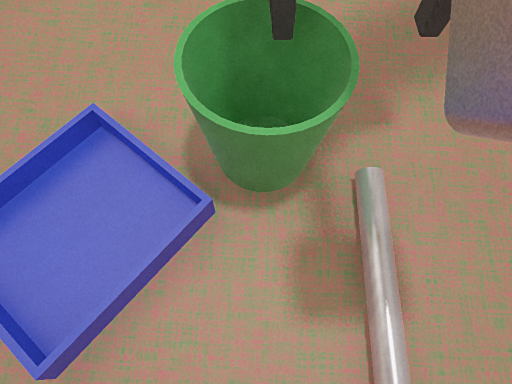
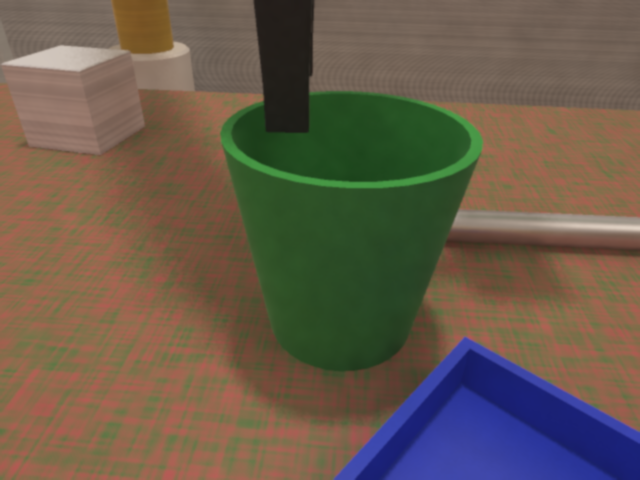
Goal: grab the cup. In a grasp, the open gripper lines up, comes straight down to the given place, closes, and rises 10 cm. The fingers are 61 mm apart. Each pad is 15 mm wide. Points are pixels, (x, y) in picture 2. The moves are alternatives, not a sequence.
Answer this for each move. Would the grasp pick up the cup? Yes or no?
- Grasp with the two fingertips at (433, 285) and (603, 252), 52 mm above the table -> No
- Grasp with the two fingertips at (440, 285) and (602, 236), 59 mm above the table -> No
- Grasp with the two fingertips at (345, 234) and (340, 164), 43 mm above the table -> Yes
